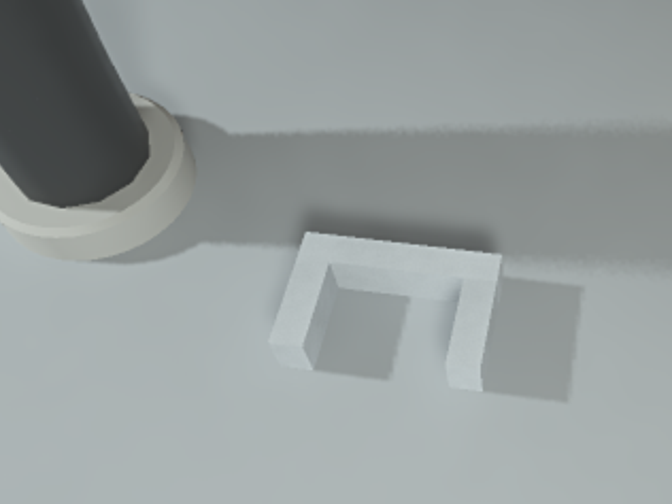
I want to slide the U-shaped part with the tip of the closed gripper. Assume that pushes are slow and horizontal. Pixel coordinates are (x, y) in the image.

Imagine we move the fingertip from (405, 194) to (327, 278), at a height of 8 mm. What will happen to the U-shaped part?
It slides, and turns counterclockwise by about 20° (seen from above).
